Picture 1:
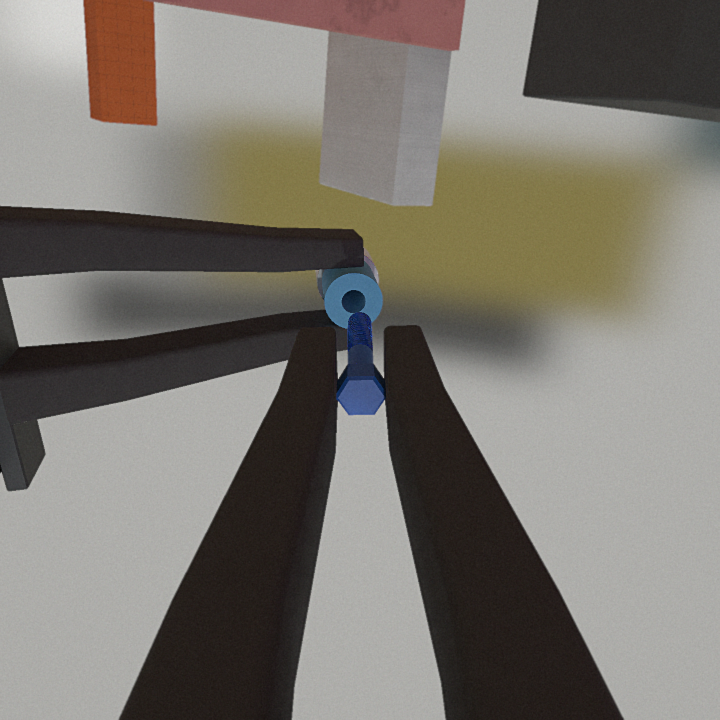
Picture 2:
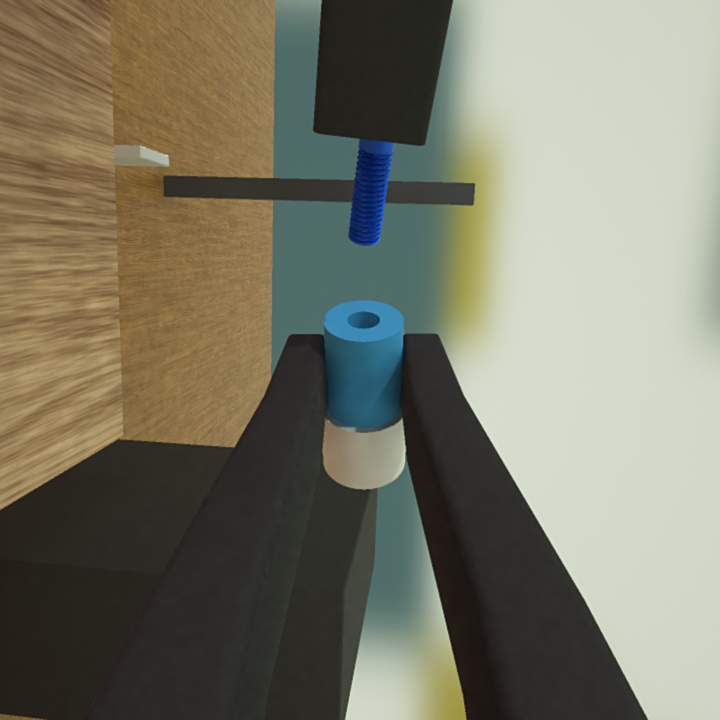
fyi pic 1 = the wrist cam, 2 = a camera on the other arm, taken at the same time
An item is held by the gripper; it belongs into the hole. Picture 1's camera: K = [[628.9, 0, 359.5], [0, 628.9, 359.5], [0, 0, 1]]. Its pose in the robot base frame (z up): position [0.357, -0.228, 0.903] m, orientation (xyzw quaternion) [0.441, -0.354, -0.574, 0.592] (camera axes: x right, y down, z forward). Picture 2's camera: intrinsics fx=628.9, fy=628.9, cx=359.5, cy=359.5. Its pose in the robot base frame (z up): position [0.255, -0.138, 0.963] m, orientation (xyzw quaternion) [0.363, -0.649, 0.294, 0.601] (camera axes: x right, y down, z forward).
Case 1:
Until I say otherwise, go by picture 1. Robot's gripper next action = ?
Tilt the item's rear end 6.3° right and 5.8° to the near side, pivoting on its tip. Then slide it straight in.
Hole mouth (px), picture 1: (353, 301)
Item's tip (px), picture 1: (359, 322)
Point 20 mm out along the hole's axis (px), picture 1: (360, 325)
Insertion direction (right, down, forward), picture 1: [-0.09, -0.38, 0.92]
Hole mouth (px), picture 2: (363, 319)
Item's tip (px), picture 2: (363, 238)
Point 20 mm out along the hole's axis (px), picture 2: (363, 225)
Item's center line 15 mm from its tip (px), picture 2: (374, 160)
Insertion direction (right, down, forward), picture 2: [0.01, 0.82, 0.57]
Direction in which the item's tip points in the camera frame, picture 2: [-0.12, 0.77, 0.63]
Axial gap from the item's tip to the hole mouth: 17.5 mm
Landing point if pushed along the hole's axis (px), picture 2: (363, 319)
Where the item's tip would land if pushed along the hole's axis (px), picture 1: (353, 301)
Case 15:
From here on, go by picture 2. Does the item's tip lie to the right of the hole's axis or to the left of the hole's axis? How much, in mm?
Right, 0.1 mm
